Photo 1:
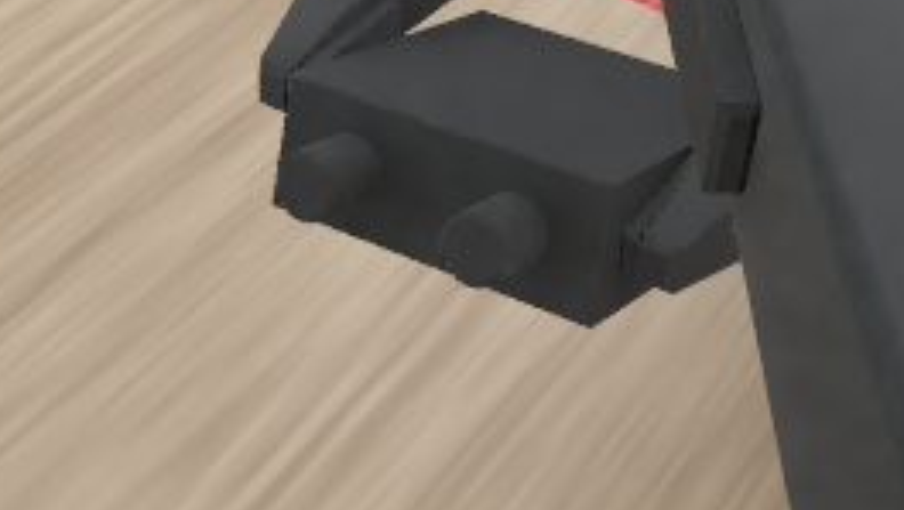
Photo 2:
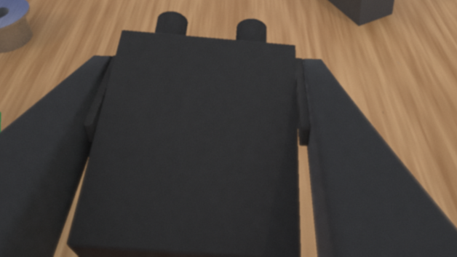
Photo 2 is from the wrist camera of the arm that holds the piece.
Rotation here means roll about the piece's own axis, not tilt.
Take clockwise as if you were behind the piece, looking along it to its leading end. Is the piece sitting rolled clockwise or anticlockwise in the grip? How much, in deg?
Clockwise, 6°
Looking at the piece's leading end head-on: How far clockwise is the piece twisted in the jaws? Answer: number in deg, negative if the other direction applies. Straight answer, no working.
-6
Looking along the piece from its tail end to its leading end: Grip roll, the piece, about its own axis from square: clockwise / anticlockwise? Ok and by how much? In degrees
Clockwise, 6°
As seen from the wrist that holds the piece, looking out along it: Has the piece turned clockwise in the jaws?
Yes
